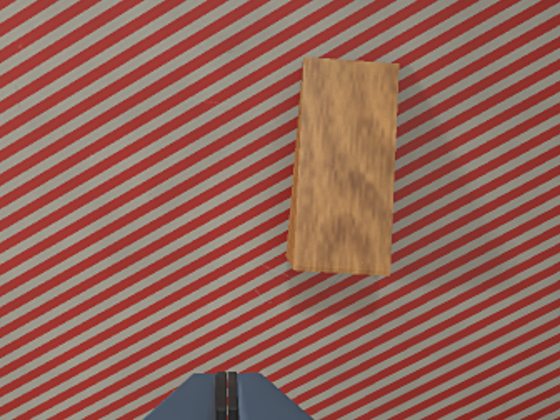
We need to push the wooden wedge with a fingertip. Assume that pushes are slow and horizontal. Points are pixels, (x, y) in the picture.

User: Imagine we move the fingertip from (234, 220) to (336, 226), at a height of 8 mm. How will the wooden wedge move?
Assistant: It slides, and turns counterclockwise by about 30° (seen from above).
